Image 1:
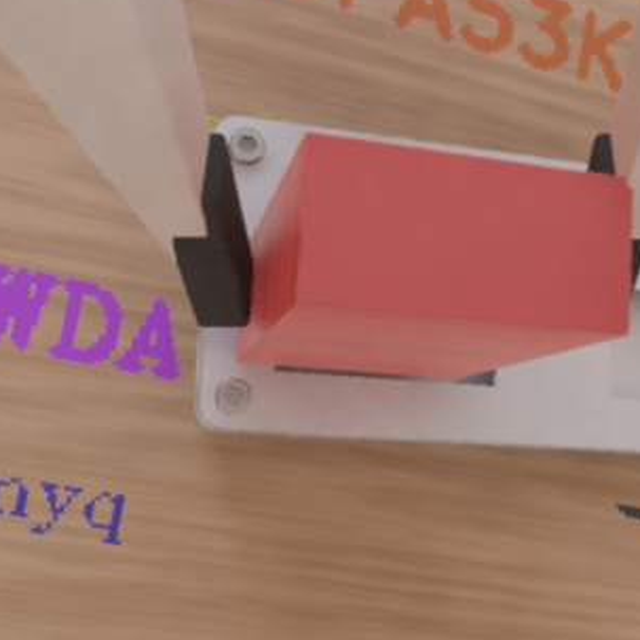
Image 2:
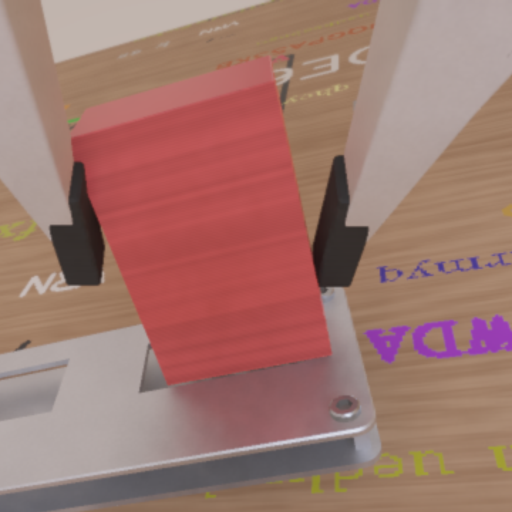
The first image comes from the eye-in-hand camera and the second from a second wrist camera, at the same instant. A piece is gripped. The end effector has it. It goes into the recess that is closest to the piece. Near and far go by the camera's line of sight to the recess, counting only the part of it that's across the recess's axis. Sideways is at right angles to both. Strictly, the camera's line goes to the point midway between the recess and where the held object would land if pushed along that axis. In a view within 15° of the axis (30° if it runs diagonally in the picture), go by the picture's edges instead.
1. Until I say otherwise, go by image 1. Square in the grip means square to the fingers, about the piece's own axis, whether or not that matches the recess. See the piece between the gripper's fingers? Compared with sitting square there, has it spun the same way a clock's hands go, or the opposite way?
It has spun the same way as a clock's hands, by 2.6°.
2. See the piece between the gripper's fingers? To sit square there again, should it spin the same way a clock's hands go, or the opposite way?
It should spin the opposite way to a clock's hands, by 2.6°.
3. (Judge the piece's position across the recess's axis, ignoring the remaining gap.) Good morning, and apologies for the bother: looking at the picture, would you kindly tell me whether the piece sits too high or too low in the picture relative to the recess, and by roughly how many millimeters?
Too high, by 4 mm
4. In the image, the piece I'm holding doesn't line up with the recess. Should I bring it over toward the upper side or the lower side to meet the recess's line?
lower
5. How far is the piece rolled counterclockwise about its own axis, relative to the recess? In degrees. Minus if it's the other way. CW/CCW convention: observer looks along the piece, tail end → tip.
-0.5
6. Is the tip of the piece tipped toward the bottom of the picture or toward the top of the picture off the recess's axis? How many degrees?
0.0 degrees
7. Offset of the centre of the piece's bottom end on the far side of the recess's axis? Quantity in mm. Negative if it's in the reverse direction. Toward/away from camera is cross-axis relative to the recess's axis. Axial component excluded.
-5
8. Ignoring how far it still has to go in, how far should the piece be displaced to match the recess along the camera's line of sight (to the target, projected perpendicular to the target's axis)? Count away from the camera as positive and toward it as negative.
+5 mm
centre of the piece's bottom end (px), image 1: (352, 317)
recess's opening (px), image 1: (390, 323)
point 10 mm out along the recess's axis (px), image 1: (406, 314)
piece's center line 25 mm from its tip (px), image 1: (391, 292)
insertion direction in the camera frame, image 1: [-0.26, 0.06, 0.96]
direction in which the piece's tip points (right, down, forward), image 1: [-0.26, 0.06, 0.96]
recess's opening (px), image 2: (220, 351)
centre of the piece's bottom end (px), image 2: (247, 346)
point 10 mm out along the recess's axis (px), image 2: (208, 318)
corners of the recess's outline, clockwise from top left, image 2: (147, 343), (298, 312), (304, 361), (138, 393)
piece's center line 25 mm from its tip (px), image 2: (219, 256)
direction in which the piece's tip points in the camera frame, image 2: [0.28, 0.78, 0.56]
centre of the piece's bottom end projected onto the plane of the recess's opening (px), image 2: (248, 347)
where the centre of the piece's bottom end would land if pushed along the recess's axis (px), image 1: (352, 317)
